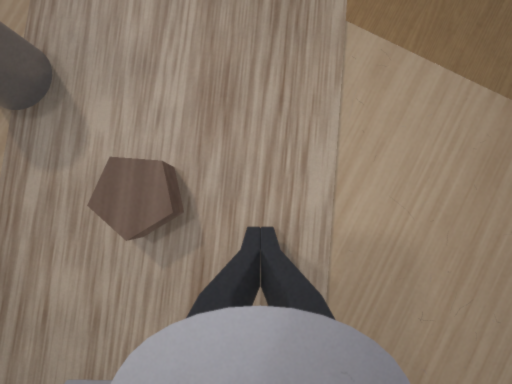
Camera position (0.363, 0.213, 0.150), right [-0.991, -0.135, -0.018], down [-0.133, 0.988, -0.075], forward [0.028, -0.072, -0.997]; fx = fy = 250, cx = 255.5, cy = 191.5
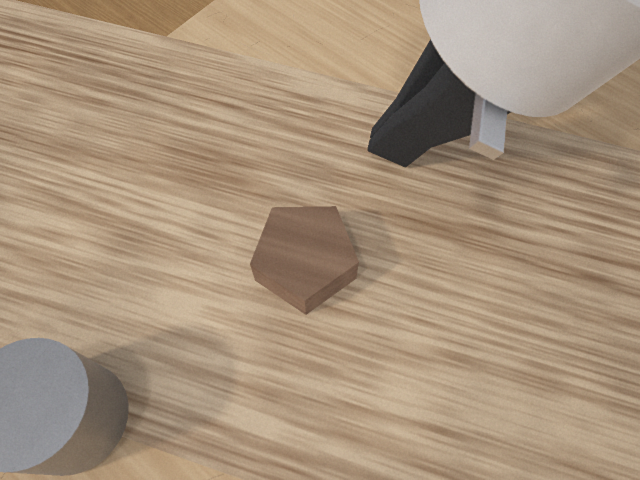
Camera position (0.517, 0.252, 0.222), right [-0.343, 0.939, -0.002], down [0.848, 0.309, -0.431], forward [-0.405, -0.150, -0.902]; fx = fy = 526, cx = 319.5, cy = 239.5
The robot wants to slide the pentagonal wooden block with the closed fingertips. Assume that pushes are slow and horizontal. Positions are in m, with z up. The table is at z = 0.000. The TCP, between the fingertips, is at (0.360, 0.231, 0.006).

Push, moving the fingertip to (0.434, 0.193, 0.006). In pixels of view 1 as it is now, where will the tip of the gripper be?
(144, 161)

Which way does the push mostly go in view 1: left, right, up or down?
left

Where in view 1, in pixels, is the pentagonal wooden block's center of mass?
(140, 196)

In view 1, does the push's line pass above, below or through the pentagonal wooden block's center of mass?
Above it

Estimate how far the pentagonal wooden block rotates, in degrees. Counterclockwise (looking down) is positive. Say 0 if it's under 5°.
34

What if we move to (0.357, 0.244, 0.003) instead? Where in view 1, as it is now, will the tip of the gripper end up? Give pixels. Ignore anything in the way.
(262, 266)
